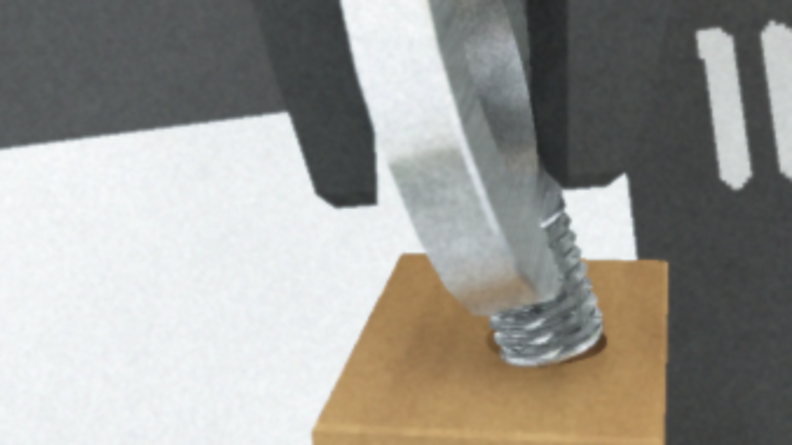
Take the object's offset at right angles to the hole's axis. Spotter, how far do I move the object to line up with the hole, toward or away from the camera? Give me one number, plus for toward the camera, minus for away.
-3.8 mm
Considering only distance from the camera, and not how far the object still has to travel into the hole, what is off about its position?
It is too close to the camera
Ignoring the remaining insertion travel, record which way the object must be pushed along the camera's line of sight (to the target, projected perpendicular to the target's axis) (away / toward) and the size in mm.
Away, 3.8 mm
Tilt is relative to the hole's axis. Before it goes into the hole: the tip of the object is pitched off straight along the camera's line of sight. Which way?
Away from the lens
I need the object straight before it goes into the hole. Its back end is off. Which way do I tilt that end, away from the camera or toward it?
Away from the camera.
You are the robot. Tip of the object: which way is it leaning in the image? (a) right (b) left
a
